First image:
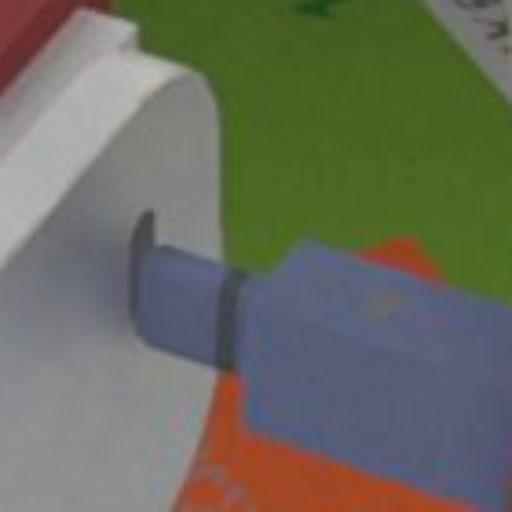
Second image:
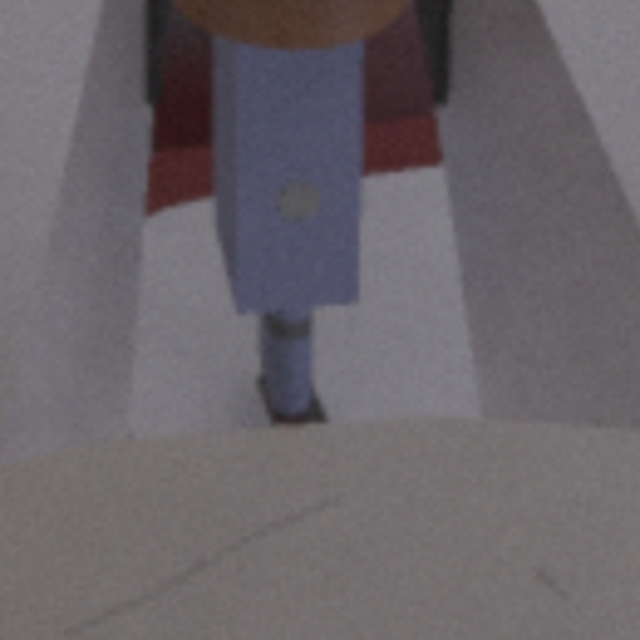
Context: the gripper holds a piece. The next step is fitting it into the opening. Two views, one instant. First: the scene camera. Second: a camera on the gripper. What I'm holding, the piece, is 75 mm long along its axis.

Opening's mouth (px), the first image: x=143, y=264
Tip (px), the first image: x=145, y=291
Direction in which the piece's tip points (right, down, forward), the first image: [-0.92, -0.26, 0.31]
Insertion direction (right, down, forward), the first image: [-0.92, -0.25, 0.31]
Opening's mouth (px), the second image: x=293, y=405
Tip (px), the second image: x=283, y=381
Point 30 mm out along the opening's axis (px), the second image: x=295, y=87
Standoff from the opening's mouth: 0.2 mm
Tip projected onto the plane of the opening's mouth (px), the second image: x=283, y=382
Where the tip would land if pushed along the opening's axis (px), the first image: x=143, y=291
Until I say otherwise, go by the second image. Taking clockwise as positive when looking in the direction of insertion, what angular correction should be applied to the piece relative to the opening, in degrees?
-5°
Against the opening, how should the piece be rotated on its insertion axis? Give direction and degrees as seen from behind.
Anticlockwise 5°
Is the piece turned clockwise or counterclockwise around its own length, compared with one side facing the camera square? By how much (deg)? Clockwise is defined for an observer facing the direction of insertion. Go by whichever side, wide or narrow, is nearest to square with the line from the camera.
Counterclockwise, 10°
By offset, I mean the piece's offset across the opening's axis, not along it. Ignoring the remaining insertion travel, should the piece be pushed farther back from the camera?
No.
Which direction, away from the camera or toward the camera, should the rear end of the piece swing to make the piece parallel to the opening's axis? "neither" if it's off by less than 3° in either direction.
neither
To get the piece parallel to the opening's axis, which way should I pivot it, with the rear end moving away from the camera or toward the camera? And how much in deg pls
0°
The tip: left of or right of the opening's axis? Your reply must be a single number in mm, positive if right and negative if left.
-0.8
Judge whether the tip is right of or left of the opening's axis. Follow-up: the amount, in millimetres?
Left, 0.8 mm
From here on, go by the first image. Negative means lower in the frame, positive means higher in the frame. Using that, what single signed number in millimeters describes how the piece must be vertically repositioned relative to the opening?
+2.1 mm
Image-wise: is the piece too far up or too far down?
Too far down
